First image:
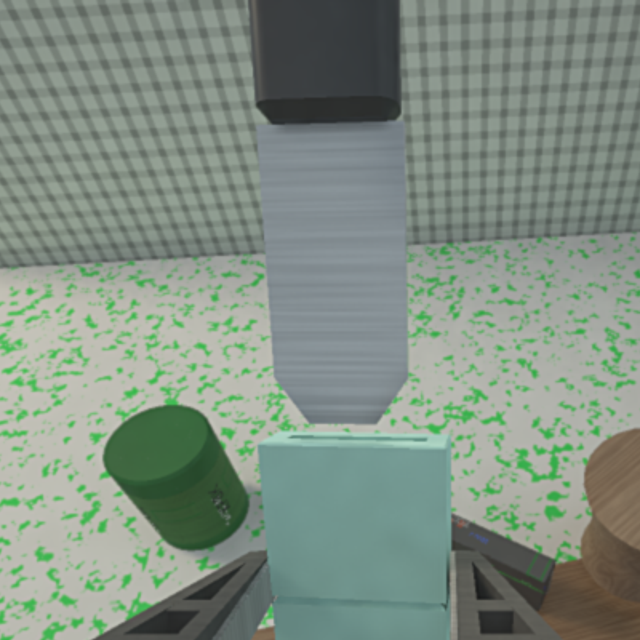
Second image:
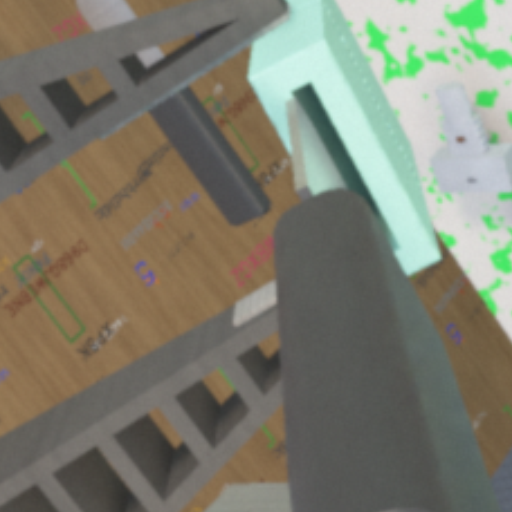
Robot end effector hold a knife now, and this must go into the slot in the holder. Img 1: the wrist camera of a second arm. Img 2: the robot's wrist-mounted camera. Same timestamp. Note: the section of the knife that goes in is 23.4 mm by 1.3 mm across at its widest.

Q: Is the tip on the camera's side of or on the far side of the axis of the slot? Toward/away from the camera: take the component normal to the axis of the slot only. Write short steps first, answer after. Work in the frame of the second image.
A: The second image: tip at (332, 165), slot at (346, 171)
The first image: tip at (343, 423), slot at (357, 438)
Let g be the gap along the axis, d the offset away from the second image's camera, and s the offset to the right in the second image
s ≈ -1.8 mm
In the second image it looks -0.9 mm out along the axis: 0.28 g + 0.96 d + 0.02 s = -0.9
In the first image it looks 2.6 mm out along the axis: 0.98 g - 0.12 d + 0.17 s = 2.6
Solving: g = 2.8 mm, d = -1.7 mm
So: Camera's side
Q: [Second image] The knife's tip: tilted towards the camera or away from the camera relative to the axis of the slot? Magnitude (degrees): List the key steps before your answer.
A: If it were straight, the knife would be seen about 16° from end-on
It's seen about 15° from end-on
Its rear end leans 16 - 15 = 1° towards the camera, so its tip points away from the camera
So: Away, 1 degree
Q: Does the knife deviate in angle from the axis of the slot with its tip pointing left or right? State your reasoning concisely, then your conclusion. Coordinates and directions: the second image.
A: Tip at (332, 165)
50 mm back along its center line: (361, 301)
If it were straight, that would be at (342, 313)
The difference has a component of 19.8 px right
At about 10.64 px/mm, that's 19.8 / 10.64 = 1.9 mm
Its rear end leans asin(1.9 / 50) = 2° that way, so its tip points left
So: Left
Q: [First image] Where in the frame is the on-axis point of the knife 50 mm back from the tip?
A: (329, 103)
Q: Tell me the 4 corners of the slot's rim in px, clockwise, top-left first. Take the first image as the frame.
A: (286, 438), (292, 435), (428, 437), (426, 441)
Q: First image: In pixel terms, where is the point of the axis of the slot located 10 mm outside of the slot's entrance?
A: (355, 381)
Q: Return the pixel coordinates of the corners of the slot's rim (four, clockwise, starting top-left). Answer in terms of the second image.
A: (290, 91), (310, 80), (401, 248), (381, 258)
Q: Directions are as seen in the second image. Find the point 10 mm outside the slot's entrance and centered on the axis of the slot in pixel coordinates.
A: (349, 194)
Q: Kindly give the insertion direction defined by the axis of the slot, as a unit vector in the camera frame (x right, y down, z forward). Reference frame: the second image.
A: [0.00, -0.35, 0.94]
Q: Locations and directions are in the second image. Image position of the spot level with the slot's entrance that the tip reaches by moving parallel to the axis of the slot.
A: (331, 159)
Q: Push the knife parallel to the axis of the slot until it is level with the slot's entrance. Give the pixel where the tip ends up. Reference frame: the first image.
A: (343, 439)
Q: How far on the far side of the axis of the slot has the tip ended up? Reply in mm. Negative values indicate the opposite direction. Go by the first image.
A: -0.4
